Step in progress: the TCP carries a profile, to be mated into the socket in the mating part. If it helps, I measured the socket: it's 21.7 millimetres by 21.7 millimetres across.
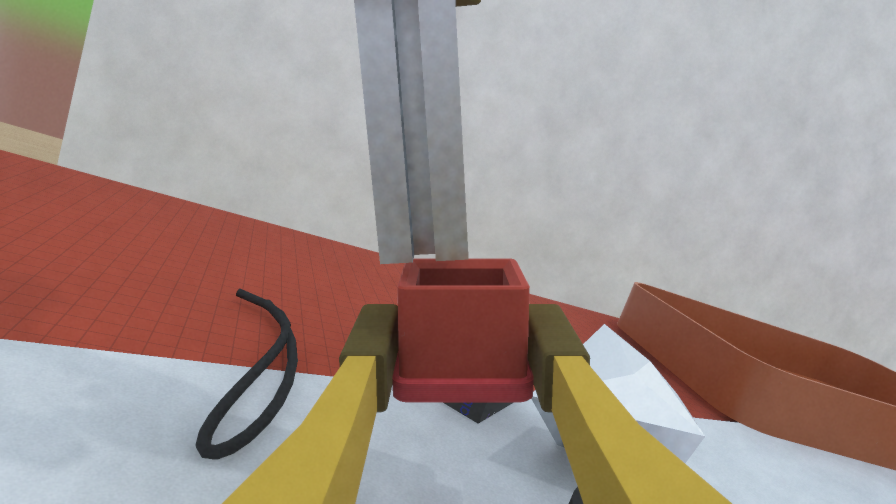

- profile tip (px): (426, 248)
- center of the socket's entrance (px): (462, 271)
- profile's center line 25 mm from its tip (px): (418, 144)
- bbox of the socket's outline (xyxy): [414, 261, 512, 283]
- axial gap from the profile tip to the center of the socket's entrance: 5.1 mm
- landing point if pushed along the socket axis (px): (426, 269)
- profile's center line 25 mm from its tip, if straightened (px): (425, 143)
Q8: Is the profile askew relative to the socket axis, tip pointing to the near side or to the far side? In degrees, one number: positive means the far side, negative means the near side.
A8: 5
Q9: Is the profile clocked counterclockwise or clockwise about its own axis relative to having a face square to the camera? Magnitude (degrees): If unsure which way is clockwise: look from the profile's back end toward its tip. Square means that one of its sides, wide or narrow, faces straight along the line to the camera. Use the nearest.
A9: clockwise, 4°
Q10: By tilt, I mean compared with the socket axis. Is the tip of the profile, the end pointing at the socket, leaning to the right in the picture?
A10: Yes
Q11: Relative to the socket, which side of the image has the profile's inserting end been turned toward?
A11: Right
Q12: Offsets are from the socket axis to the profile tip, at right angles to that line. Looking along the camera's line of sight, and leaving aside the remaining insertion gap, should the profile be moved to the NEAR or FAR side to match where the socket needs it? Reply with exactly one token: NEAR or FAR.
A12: NEAR
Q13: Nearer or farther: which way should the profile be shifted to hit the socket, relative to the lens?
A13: Nearer
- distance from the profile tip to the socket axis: 8.9 mm
